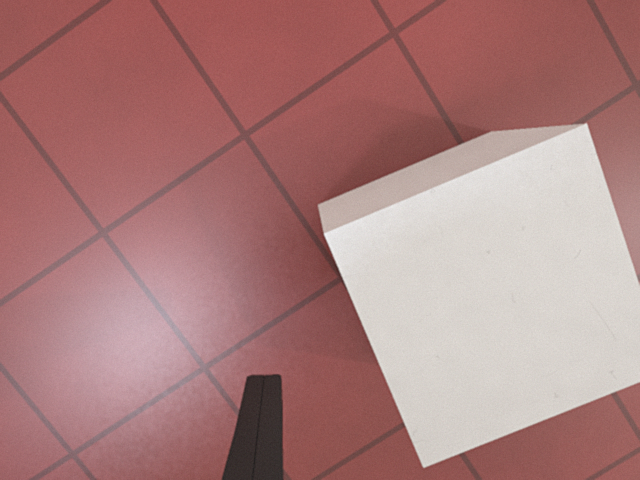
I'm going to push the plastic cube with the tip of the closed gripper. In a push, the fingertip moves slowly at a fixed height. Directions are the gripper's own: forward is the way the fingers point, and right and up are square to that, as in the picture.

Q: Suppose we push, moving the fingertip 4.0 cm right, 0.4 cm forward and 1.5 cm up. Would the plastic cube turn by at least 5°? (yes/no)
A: no

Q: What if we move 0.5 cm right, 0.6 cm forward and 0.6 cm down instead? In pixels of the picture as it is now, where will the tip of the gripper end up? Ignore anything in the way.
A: (289, 387)

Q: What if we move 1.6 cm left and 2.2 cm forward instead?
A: (211, 329)

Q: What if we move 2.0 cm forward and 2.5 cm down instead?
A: (274, 407)

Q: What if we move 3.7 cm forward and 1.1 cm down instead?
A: (275, 329)

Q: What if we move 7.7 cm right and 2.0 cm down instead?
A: (580, 440)

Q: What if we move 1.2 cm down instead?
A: (268, 423)

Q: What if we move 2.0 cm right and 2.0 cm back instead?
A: (361, 450)

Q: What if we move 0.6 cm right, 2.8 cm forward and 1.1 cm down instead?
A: (293, 345)
